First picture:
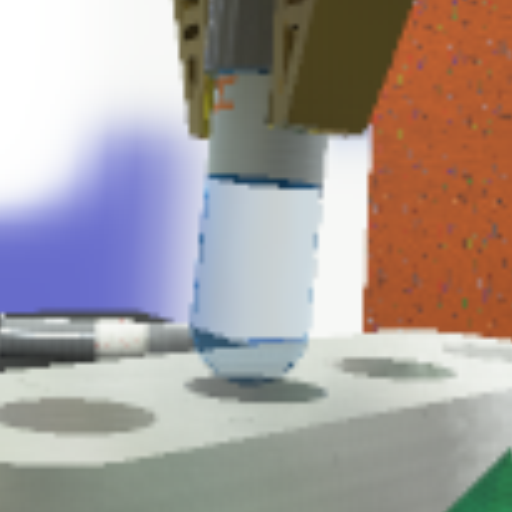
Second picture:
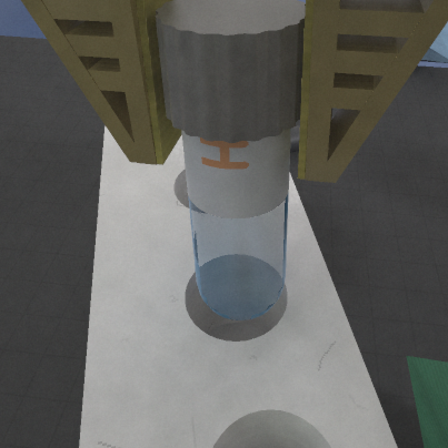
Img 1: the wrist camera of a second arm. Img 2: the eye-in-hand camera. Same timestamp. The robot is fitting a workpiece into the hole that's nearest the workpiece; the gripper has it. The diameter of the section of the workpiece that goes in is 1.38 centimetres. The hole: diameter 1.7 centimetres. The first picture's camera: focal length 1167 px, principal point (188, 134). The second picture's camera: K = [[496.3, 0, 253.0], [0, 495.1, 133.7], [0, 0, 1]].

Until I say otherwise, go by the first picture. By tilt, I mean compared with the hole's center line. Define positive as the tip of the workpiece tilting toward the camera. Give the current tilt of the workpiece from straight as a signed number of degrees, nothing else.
5
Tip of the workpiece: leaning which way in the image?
Left
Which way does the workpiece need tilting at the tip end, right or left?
Right
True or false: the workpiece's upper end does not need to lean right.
true
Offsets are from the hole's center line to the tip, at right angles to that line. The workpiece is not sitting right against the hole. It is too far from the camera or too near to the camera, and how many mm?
Too near to the camera, by 2.2 mm.
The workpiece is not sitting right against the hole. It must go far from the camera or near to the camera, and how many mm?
Far from the camera, by 2.2 mm.
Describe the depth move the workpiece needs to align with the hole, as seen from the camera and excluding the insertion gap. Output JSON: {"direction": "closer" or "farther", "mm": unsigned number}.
{"direction": "farther", "mm": 2.2}
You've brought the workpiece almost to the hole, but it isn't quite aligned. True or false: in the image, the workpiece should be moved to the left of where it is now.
False
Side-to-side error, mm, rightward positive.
-1.3 mm
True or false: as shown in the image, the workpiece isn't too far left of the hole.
False
